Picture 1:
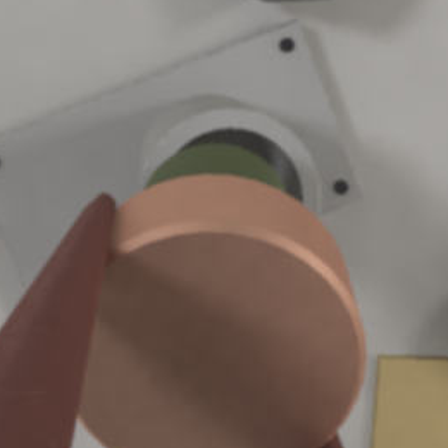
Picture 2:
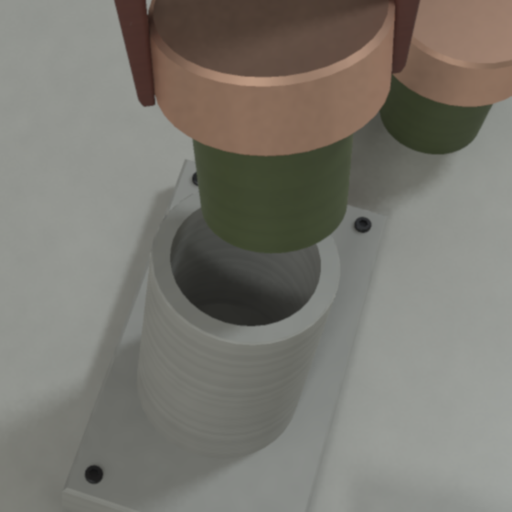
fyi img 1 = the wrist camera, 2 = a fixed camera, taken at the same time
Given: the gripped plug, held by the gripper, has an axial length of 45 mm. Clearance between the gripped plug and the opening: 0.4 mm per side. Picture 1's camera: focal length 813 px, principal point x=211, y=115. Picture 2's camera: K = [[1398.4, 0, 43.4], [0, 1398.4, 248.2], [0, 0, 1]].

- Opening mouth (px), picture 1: x=230, y=200
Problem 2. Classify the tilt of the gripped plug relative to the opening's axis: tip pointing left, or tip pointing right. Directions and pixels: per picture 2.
Right
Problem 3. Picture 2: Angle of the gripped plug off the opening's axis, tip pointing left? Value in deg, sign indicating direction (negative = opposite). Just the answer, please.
-10.5
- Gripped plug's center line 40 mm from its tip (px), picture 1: x=211, y=343
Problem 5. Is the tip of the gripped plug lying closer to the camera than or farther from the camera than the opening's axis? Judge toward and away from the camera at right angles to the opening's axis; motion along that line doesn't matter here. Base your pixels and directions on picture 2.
Farther
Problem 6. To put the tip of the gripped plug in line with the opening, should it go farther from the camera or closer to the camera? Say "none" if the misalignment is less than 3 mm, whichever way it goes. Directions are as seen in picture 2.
Closer
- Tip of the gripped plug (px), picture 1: x=215, y=213
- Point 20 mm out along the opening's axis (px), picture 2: x=257, y=204
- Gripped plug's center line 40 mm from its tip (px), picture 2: x=269, y=28
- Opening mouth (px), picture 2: x=245, y=260
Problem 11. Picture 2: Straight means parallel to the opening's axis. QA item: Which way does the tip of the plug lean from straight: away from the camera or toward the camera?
The tip leans 11.2° toward the camera.
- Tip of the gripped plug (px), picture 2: x=273, y=201
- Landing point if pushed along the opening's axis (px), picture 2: x=262, y=247
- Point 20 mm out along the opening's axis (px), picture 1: x=242, y=221
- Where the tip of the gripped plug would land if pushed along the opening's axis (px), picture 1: x=208, y=197
